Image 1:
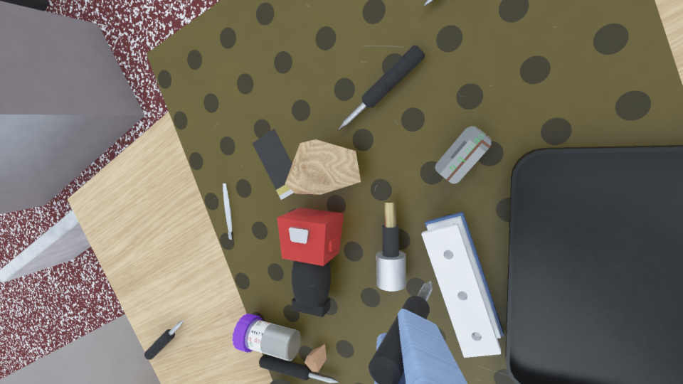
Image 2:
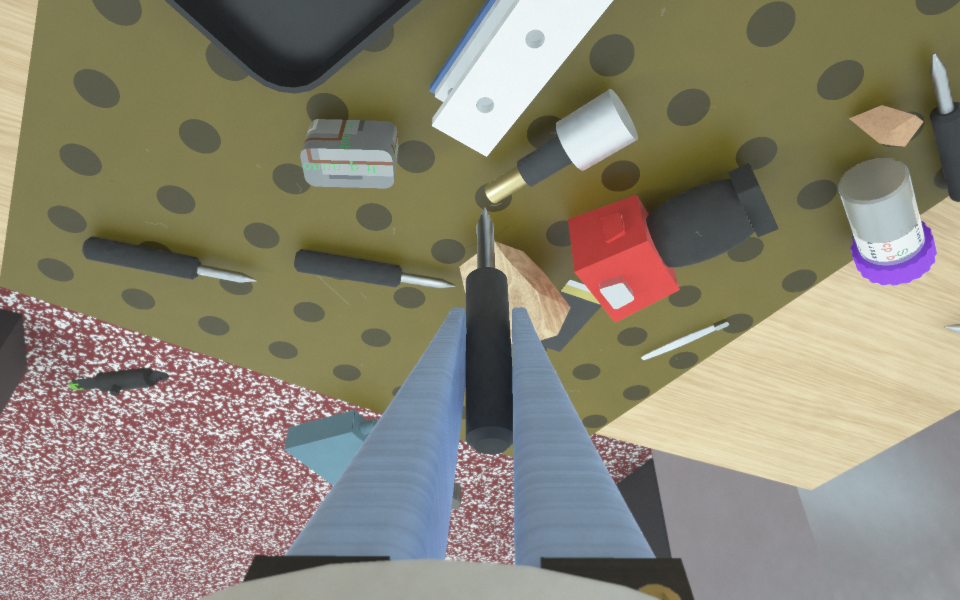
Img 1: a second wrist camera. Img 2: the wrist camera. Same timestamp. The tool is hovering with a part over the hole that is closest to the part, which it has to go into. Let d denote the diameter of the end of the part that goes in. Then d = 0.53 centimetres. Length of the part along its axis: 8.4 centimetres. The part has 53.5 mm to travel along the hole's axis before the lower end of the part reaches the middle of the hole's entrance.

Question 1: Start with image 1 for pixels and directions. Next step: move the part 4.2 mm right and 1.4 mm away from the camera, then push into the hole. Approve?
Yes. It's already straight, so go ahead.
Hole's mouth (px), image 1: [448, 254]
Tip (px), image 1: [430, 281]
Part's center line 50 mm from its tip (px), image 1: [407, 327]
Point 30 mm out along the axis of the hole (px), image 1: [442, 271]
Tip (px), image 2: [484, 208]
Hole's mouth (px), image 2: [485, 105]
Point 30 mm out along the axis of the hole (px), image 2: [484, 153]
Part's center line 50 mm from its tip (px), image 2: [488, 333]
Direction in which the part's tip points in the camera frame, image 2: [-0.01, -0.76, 0.65]
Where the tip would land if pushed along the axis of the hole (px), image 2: [485, 115]
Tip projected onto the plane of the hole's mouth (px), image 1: [443, 250]
